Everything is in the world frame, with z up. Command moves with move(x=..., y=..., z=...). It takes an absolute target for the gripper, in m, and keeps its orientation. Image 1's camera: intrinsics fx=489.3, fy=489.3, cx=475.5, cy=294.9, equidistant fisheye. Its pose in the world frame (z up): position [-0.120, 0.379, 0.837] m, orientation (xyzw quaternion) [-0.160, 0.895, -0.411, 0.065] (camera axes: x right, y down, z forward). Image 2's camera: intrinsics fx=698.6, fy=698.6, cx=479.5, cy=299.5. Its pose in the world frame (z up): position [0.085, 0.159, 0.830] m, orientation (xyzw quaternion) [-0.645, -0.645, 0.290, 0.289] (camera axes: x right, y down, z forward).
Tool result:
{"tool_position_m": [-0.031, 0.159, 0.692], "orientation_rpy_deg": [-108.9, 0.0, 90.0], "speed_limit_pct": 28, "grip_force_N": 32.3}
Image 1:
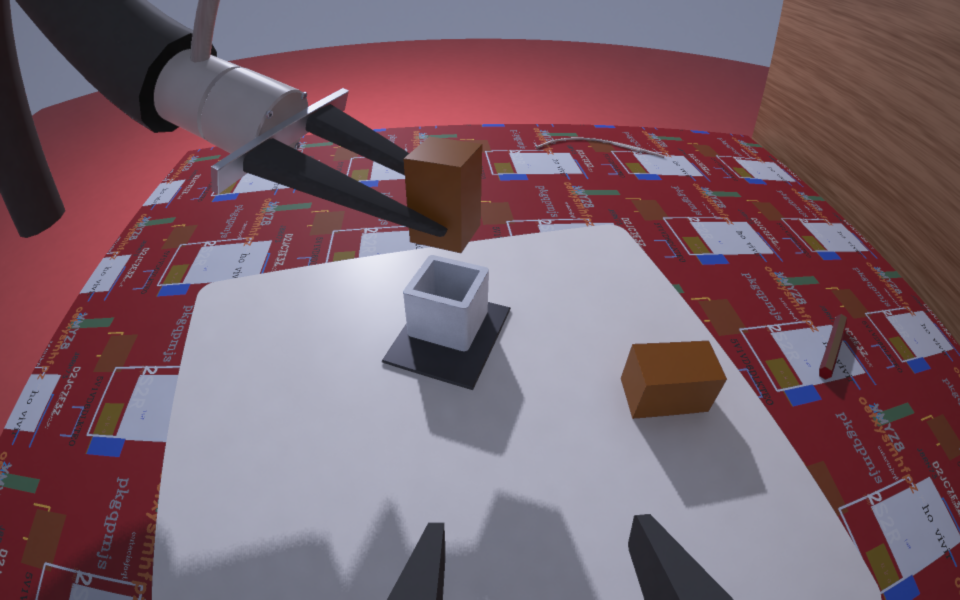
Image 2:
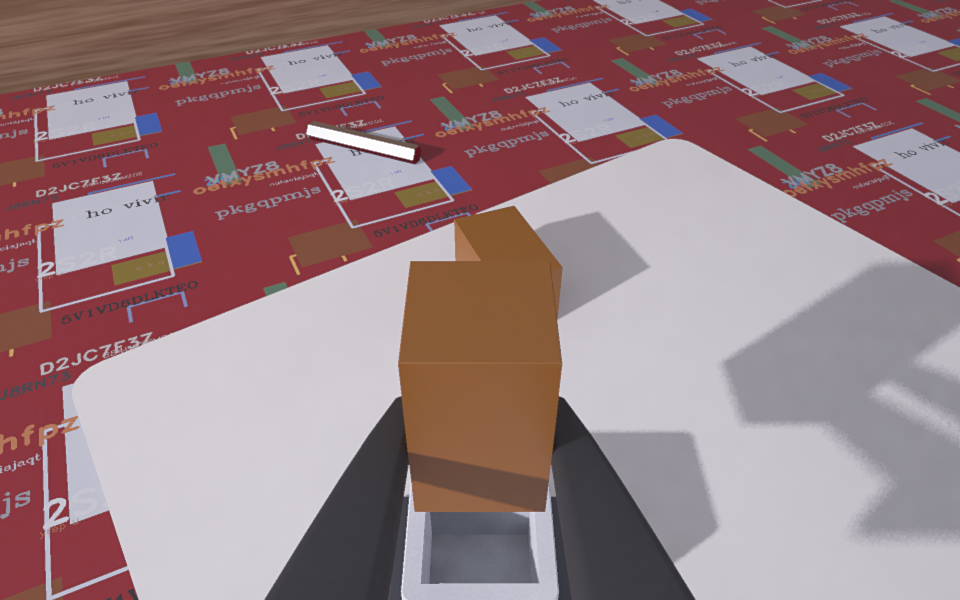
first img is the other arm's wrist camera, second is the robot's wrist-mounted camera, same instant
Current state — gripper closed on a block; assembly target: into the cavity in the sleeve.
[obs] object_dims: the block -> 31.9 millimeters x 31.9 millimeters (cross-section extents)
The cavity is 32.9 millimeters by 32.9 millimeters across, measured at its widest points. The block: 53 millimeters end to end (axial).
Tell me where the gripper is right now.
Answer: [-0.031, 0.159, 0.692]

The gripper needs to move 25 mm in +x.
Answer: move(x=-0.006, y=0.159, z=0.692)
